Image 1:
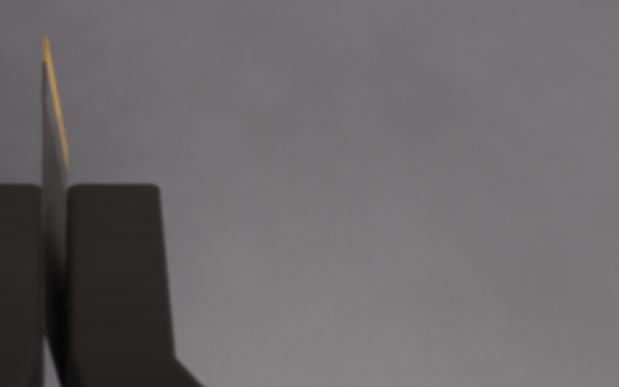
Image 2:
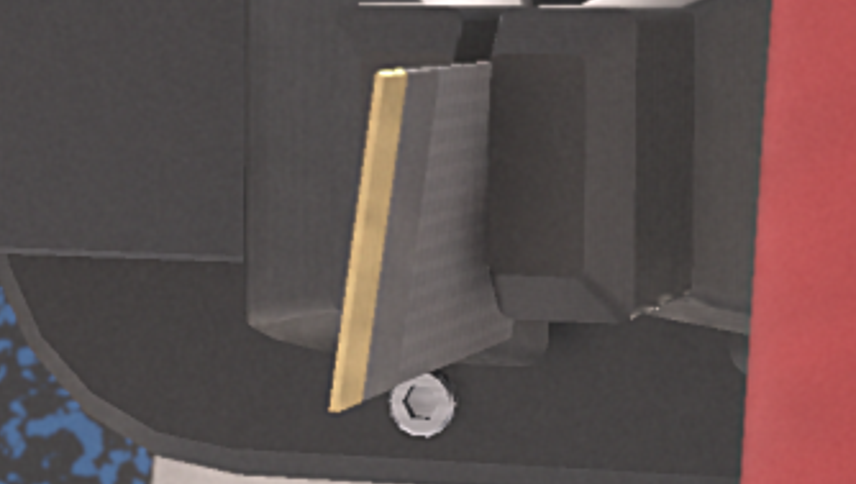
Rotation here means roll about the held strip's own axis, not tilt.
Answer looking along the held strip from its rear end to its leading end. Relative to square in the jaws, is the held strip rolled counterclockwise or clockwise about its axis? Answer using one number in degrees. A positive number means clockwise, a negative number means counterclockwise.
-8
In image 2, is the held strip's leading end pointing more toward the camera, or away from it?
Toward
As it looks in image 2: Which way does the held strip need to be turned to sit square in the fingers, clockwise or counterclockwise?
Counterclockwise
